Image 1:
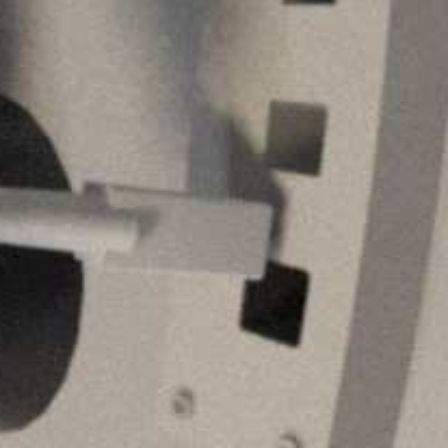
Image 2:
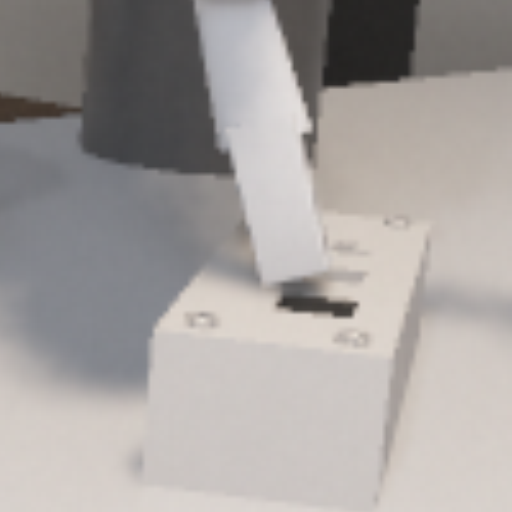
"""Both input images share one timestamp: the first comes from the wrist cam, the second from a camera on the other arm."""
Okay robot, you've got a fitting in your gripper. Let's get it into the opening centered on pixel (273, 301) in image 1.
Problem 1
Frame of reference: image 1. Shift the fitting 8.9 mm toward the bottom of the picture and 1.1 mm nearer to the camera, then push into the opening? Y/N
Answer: No. Tilt the fitting's rear end 8 degrees toward the bottom of the picture and 18 degrees nearer to the camera, pivoting on its leading end. Roll it 3 degrees clockwise, as seen from its rear end. Then make that move, and push it straight in.
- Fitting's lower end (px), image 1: [249, 237]
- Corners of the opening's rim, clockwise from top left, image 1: [249, 257], [309, 272], [297, 347], [239, 327]
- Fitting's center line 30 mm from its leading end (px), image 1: [35, 217]
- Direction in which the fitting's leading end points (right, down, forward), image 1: [0.91, 0.10, 0.40]
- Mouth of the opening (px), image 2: [316, 305]
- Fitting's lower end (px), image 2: [298, 274]
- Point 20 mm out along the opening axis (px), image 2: [330, 164]
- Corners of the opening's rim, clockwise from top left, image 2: [284, 293], [355, 302], [349, 317], [276, 308]
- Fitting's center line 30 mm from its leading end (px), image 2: [248, 70]
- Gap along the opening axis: 2.4 mm
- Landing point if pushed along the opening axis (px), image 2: [296, 290]
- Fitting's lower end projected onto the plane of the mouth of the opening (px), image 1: [259, 236]
